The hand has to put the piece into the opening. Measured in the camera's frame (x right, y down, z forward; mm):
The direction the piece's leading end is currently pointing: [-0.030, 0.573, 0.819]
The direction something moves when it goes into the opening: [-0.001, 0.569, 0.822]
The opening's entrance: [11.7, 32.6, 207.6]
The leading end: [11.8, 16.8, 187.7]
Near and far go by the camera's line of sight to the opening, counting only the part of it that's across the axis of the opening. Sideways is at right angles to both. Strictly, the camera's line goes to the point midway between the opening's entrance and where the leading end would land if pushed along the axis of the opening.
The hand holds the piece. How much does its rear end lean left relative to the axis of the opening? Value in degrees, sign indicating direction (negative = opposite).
-1.6
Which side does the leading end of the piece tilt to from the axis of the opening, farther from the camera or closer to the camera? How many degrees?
Closer, 0.5°
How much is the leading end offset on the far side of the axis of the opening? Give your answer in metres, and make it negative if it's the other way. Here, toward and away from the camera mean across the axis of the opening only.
+0.0017
